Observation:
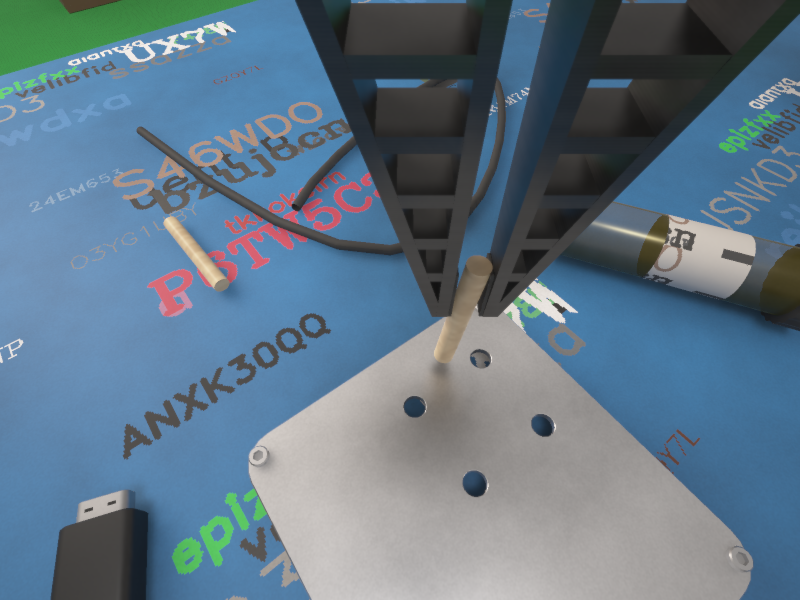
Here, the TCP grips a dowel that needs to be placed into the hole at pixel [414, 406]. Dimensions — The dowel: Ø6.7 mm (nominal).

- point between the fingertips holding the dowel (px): [463, 305]
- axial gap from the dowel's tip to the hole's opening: 6 mm
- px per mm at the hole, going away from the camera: 2.9
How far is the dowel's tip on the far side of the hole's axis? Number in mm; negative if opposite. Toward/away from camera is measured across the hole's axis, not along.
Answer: +18
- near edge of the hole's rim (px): [413, 417]
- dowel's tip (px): [443, 354]
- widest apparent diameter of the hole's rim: 23 px
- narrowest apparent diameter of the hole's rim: 22 px
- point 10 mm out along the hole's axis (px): [415, 395]
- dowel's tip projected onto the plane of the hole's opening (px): [442, 361]
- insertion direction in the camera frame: [0.00, 0.56, 0.83]
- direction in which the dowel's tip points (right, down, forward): [-0.10, 0.56, 0.82]
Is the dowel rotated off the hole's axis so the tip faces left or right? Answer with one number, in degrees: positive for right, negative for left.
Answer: -5.5
